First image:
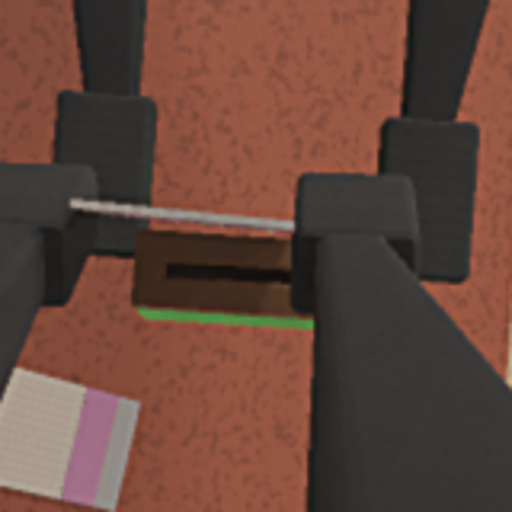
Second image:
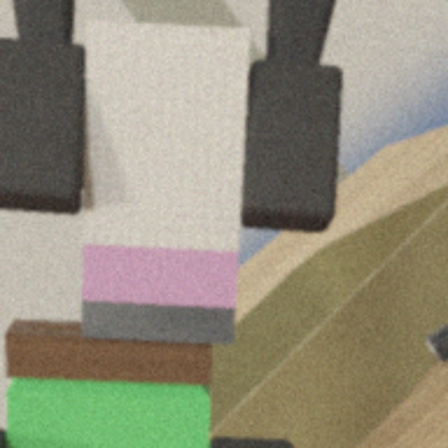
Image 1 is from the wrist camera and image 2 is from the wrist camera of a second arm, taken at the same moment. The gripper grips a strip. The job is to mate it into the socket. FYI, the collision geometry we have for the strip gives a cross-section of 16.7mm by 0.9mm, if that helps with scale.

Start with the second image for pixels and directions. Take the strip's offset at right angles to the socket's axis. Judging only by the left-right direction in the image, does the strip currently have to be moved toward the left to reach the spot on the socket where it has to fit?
Yes

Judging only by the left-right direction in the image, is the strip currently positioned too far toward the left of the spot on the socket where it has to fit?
No

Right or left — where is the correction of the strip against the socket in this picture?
Left

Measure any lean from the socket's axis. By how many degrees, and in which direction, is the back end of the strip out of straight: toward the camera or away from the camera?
5.9°, away from the camera

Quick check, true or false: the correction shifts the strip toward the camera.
False
